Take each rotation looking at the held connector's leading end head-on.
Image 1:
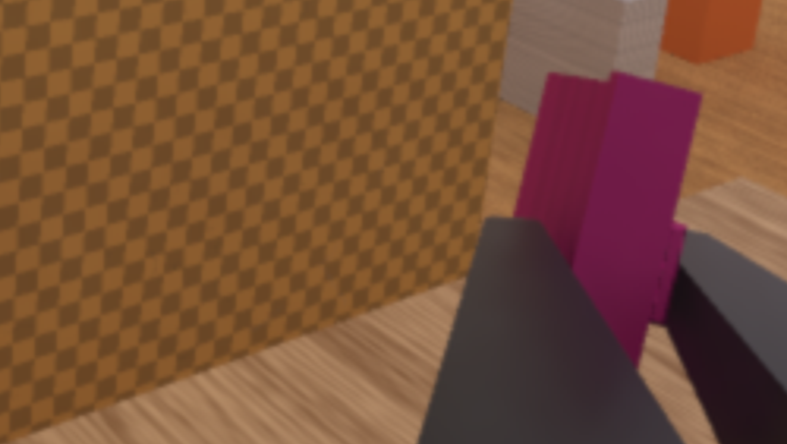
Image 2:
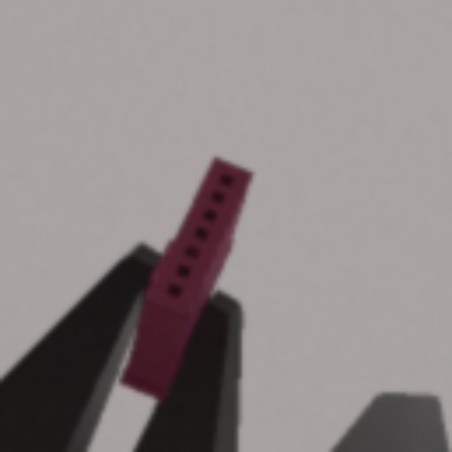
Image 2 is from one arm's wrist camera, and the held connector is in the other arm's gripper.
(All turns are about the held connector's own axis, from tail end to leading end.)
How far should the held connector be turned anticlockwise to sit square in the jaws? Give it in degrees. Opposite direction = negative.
-11
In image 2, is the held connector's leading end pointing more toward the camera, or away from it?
Toward
